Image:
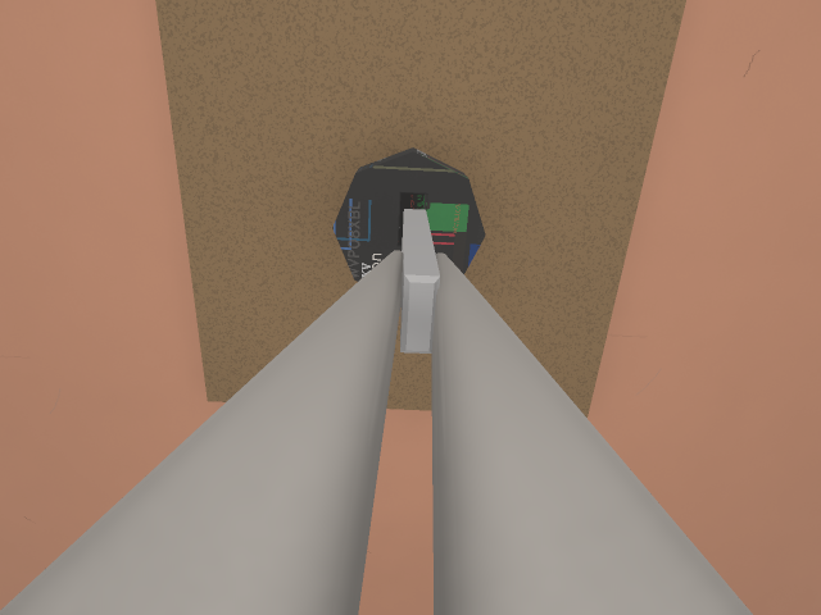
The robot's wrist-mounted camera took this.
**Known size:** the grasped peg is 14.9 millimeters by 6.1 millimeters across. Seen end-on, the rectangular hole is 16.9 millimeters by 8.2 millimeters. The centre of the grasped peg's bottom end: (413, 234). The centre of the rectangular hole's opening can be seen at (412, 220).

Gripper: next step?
It's lined up and straight, so push it straight in.
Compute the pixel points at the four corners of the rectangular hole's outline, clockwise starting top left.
(400, 193), (426, 194), (423, 246), (398, 245)
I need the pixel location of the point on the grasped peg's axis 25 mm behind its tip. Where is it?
(415, 260)
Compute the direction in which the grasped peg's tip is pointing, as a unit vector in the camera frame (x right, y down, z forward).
[0.00, -0.39, 0.92]
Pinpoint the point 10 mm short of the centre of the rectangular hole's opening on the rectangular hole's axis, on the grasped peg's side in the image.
(412, 227)
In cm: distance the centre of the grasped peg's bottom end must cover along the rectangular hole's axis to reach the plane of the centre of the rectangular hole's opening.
Can't tell exactly when looking along the axis: probably 0.70 to 2.40 cm. A side view would settle it.
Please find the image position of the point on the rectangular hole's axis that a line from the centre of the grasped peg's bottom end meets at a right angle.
(413, 235)
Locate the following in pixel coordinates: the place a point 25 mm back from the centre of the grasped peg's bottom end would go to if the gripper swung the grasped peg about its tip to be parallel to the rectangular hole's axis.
(414, 261)
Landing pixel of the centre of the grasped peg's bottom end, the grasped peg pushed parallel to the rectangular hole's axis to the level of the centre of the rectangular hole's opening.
(412, 220)
